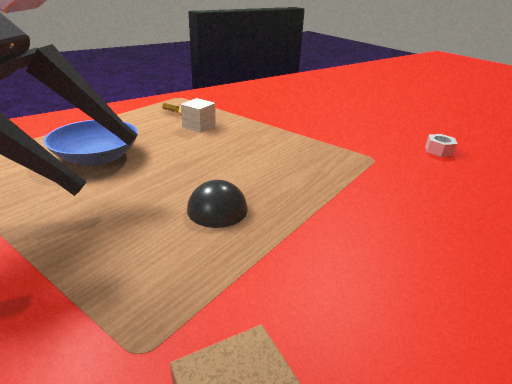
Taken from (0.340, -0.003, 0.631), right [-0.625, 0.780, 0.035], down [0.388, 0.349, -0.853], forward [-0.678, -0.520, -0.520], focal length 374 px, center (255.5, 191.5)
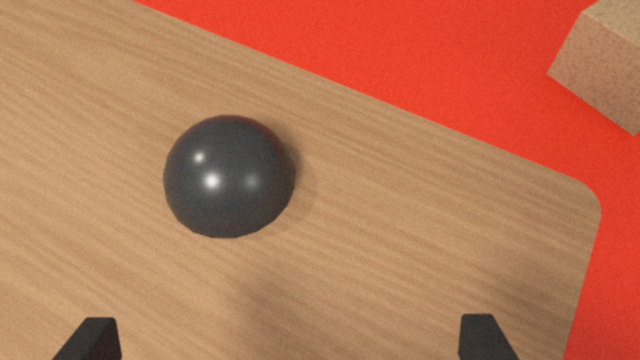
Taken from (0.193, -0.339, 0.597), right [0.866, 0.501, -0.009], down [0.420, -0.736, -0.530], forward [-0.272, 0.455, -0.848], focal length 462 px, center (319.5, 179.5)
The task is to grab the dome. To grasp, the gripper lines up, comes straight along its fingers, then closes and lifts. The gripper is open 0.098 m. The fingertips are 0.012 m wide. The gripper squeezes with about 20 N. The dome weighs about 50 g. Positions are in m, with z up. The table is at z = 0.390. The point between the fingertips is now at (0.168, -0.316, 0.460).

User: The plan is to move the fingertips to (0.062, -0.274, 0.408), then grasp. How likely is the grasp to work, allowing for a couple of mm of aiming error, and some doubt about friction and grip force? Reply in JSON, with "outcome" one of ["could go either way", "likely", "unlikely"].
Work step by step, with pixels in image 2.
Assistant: Open fingertips: (57, 173) and (258, 171)
Their height above the table: 0.018 m
Way in: a finger hits the dome at (257, 190).
Answer: {"outcome": "unlikely"}

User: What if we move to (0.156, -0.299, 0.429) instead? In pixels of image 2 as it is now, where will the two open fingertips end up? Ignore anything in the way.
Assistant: (158, 298) and (422, 295)

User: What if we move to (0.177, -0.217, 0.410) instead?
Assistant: (320, 185) and (527, 182)

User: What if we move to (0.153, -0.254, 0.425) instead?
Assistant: (226, 208) and (457, 206)

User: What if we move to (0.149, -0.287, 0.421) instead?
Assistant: (170, 271) and (414, 269)
